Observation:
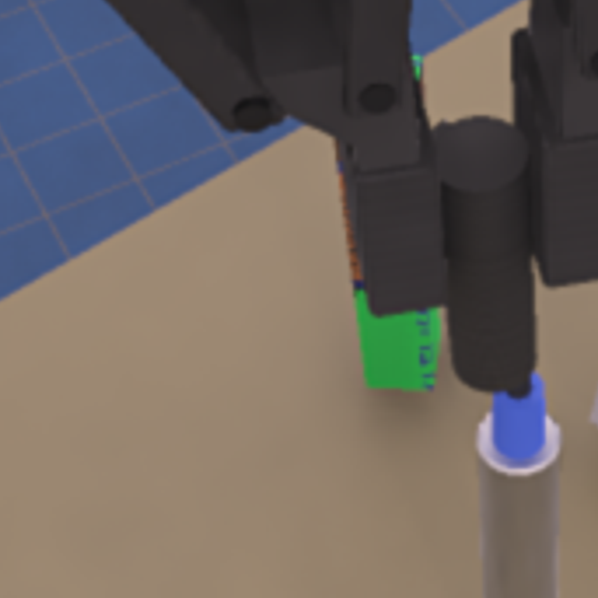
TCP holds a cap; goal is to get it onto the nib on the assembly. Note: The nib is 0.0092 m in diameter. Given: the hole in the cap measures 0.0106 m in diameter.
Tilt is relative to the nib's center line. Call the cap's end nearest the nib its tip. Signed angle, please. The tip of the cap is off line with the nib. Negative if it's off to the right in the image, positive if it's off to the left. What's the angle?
-2°
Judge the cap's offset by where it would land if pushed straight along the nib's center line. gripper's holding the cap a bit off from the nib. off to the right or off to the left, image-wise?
to the left
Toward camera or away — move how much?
1 mm away from the camera.
